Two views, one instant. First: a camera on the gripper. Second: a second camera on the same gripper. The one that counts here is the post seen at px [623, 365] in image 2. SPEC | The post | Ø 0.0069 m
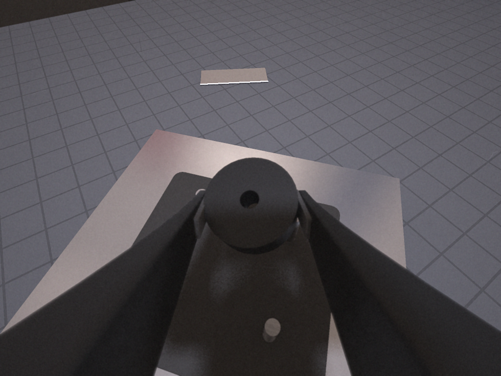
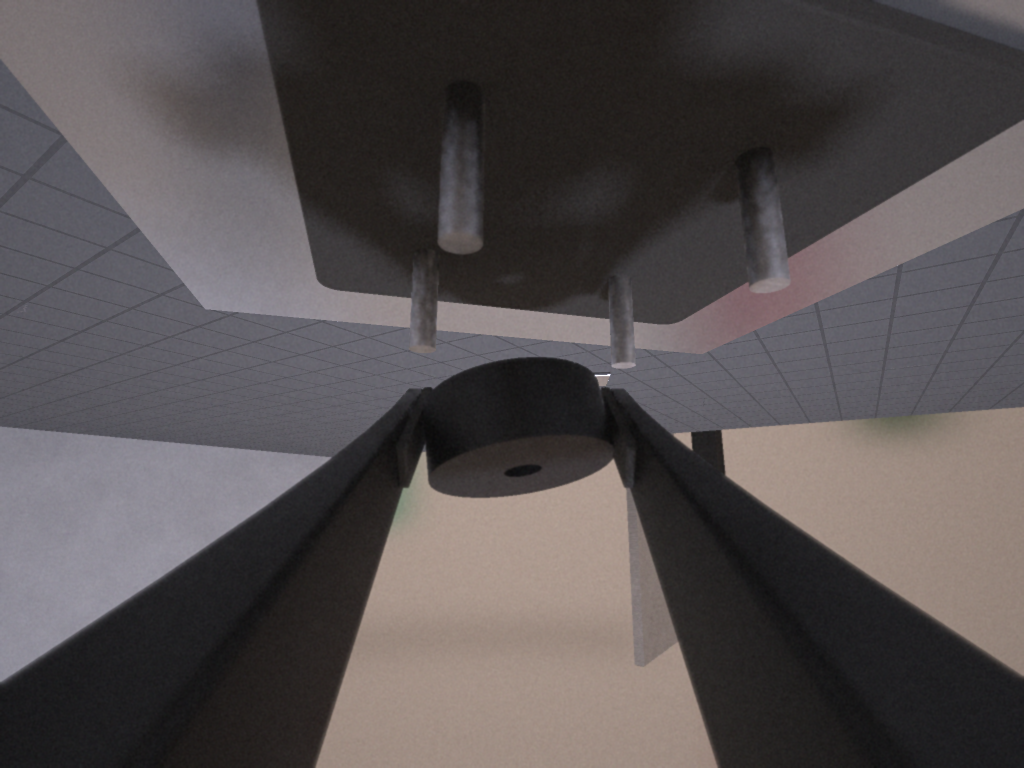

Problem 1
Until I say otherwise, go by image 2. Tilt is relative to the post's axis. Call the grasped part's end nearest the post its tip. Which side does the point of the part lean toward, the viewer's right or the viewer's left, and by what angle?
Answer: The viewer's left, 10°

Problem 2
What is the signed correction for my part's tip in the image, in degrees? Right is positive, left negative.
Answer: 10°

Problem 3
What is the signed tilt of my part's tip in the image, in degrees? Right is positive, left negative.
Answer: -10°

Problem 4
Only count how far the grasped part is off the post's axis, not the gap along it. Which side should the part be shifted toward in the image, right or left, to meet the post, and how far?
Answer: Right, 30 mm

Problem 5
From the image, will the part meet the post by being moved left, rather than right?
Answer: No

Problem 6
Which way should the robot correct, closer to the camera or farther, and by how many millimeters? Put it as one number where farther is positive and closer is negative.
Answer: +25 mm

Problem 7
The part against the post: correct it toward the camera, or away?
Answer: away

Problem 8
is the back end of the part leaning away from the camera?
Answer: no
